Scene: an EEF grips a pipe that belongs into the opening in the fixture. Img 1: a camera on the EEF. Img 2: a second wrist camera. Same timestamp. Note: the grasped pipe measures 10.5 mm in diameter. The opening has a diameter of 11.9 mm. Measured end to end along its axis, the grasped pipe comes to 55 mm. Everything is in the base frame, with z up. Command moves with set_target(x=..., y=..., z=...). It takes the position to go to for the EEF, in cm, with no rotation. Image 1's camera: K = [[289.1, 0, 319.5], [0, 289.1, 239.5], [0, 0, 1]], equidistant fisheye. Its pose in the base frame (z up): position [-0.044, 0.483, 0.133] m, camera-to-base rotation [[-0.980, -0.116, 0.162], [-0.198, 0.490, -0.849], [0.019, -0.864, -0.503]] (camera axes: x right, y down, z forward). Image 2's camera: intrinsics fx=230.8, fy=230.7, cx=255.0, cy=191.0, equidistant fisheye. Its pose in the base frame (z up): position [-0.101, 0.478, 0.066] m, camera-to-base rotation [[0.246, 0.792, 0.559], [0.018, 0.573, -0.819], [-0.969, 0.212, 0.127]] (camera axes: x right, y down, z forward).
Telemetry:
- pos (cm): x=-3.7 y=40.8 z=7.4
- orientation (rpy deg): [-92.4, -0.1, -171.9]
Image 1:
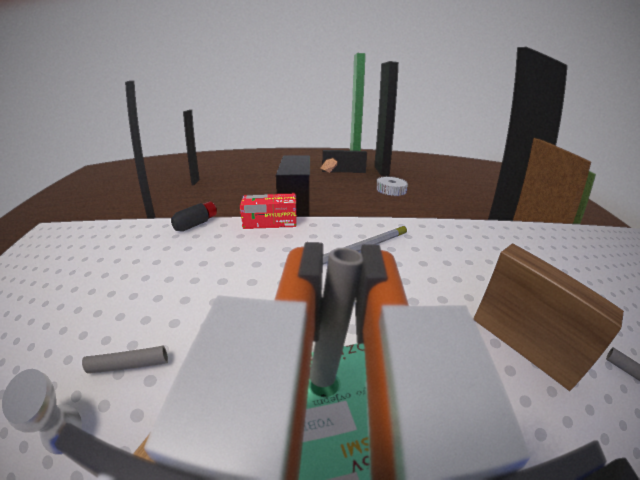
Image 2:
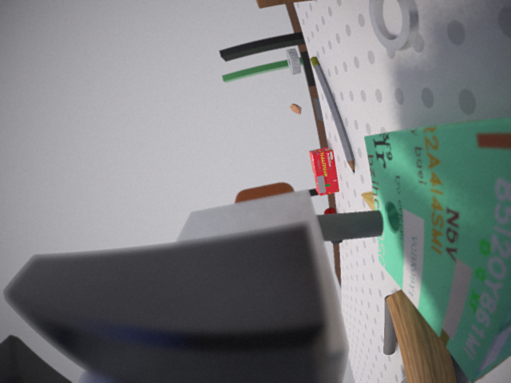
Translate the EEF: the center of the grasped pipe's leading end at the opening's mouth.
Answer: set_target(x=-3.8, y=40.8, z=6.8)

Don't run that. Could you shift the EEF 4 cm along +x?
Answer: set_target(x=0.3, y=40.8, z=7.4)
